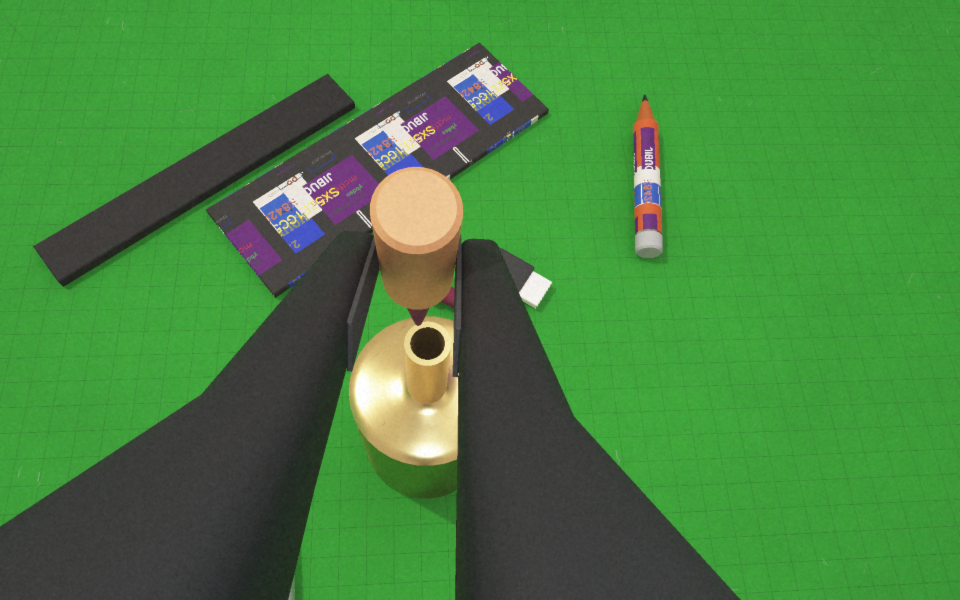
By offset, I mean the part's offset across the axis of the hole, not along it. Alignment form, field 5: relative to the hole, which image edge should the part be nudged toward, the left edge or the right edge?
Right edge

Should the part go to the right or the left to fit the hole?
It should go to the right.

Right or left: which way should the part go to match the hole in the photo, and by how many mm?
Right, 3 mm

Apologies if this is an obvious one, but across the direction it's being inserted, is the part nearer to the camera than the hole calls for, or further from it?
nearer

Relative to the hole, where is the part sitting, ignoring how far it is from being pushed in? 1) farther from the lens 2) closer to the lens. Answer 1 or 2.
2

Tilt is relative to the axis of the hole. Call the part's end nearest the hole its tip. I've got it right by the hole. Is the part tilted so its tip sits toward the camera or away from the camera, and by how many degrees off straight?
Tip away from the camera, 9°

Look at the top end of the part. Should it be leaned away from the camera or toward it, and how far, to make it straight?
Away from the camera, 9 degrees

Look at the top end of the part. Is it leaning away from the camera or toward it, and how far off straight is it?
Toward the camera, 9 degrees
